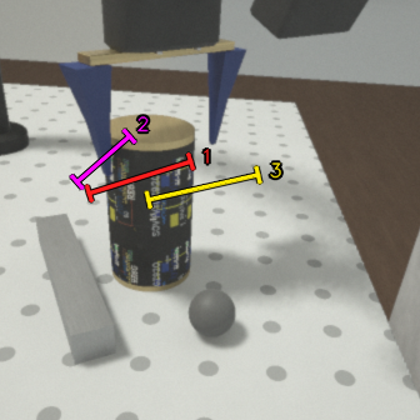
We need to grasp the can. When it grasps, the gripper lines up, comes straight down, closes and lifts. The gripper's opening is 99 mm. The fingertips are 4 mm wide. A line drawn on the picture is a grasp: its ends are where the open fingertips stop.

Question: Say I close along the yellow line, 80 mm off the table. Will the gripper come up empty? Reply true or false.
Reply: true
